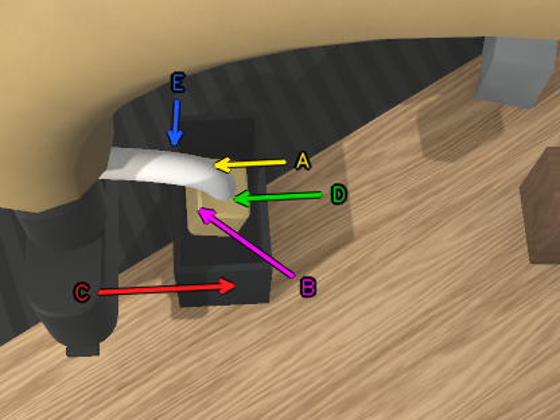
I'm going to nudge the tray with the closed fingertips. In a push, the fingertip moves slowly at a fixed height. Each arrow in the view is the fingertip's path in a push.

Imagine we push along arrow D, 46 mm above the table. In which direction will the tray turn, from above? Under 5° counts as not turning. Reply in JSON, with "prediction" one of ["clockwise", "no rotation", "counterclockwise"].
{"prediction": "no rotation"}
